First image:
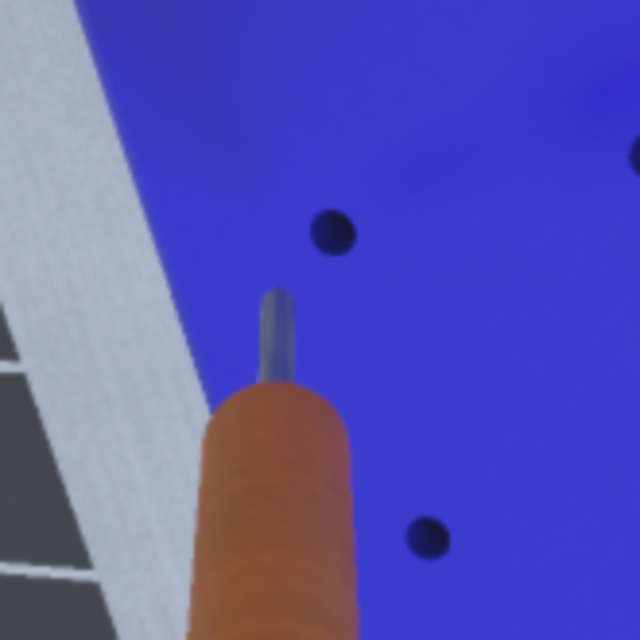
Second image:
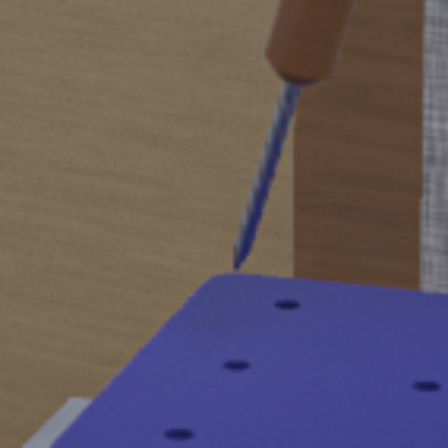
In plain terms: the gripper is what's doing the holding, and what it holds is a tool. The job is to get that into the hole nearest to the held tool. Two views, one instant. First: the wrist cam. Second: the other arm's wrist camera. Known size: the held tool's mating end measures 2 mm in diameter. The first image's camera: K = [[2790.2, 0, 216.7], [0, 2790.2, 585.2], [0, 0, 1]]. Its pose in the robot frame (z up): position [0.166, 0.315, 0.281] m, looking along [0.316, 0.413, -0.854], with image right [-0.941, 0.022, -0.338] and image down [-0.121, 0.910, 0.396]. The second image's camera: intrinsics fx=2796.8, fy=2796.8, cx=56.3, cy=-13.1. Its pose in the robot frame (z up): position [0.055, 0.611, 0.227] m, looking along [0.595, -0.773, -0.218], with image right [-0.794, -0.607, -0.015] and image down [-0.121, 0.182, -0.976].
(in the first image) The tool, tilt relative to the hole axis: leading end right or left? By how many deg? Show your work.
Leading end at (278, 288)
30 mm back along its center line: (275, 479)
If it were straight, that would be at (89, 468)
The difference has a component of 176.6 px right
At about 18.71 px/mm, that's 176.6 / 18.71 = 9.4 mm
Its rear end leans asin(9.4 / 30) = 18° that way, so its leading end points left
Final answer: left, 18°
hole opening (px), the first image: (332, 232)
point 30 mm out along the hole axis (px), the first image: (165, 392)
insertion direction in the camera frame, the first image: [0.34, -0.40, 0.85]
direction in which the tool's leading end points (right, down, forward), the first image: [0.02, -0.42, 0.91]
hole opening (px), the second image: (236, 365)
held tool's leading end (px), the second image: (235, 271)
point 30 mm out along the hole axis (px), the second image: (236, 102)
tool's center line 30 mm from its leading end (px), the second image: (309, 29)
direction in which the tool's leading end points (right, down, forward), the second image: [-0.23, 0.89, 0.40]
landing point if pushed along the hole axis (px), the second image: (235, 365)
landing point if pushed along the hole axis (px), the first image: (333, 235)
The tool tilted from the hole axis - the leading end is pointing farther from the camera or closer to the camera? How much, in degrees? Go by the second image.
farther, 11°
